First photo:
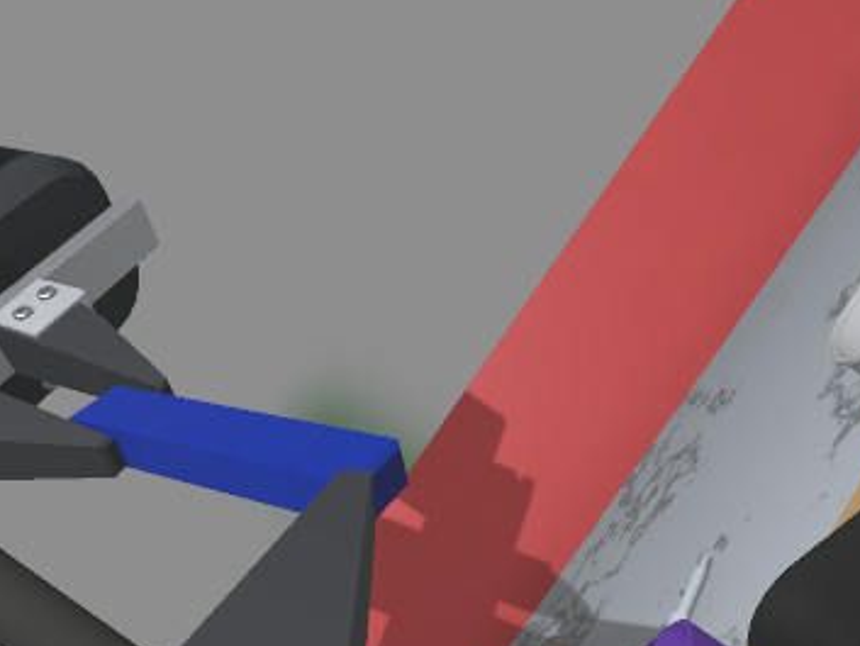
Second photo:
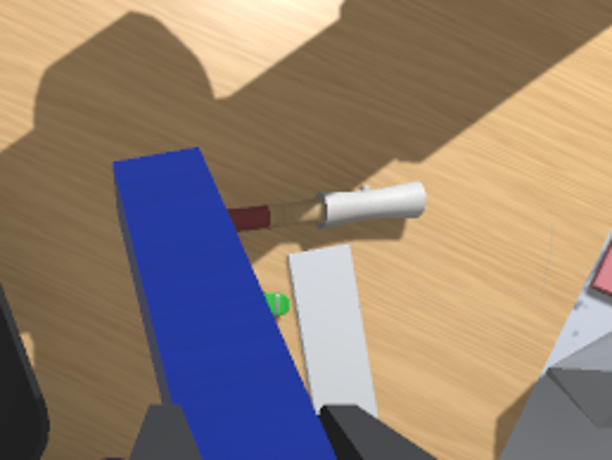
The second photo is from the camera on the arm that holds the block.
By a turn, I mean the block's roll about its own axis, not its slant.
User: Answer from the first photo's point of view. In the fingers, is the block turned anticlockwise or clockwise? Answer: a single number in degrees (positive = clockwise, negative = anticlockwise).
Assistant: 11

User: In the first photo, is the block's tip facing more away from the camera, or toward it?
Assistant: Toward

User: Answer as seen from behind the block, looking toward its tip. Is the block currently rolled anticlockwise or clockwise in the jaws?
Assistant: Anticlockwise

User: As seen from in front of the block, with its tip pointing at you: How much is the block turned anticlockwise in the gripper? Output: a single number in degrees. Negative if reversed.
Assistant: -11

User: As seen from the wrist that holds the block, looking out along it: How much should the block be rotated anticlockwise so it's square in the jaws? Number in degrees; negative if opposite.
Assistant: -11
